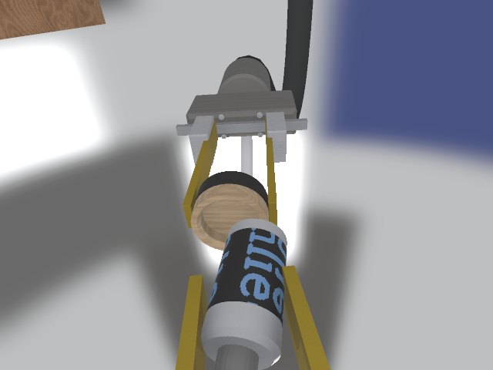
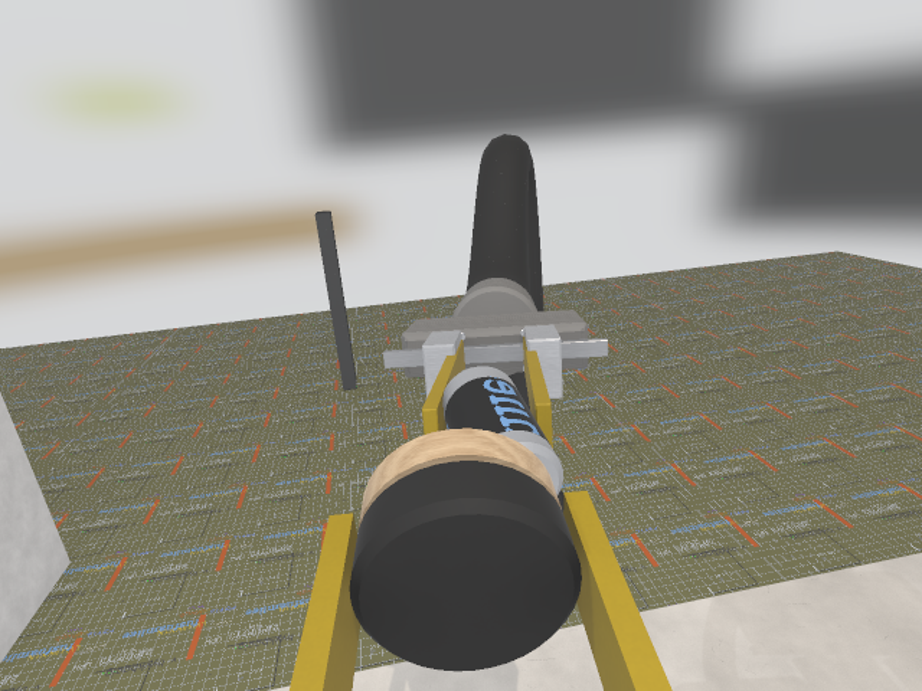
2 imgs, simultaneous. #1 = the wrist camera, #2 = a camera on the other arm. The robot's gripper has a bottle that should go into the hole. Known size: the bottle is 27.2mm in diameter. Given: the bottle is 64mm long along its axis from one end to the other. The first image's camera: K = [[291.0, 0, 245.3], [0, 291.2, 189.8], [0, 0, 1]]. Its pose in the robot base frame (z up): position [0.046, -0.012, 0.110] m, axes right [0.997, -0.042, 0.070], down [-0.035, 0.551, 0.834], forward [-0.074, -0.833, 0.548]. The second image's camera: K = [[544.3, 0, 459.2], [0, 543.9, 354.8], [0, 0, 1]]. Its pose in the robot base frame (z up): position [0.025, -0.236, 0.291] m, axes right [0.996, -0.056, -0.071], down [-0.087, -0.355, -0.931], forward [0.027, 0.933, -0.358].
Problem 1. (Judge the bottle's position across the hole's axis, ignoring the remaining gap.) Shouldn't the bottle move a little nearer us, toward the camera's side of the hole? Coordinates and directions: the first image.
No

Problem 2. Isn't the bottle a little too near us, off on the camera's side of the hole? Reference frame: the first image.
Yes

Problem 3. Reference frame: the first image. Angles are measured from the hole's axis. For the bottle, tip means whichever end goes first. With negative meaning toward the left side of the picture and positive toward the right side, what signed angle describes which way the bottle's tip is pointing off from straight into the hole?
+6.7°
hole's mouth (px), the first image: [229, 225]
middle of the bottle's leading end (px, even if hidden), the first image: [257, 237]
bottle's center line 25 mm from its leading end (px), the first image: [250, 283]
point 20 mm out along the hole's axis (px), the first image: [226, 253]
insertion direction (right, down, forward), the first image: [0.04, -0.60, 0.80]
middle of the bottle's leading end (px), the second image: [518, 488]
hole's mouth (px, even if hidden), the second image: [459, 511]
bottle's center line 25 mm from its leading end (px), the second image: [496, 439]
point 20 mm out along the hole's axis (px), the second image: [455, 458]
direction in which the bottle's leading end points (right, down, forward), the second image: [0.18, 0.40, -0.90]
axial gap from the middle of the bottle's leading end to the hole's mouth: 22 mm
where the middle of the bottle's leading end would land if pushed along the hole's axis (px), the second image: [532, 547]
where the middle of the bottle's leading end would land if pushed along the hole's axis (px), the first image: [258, 206]
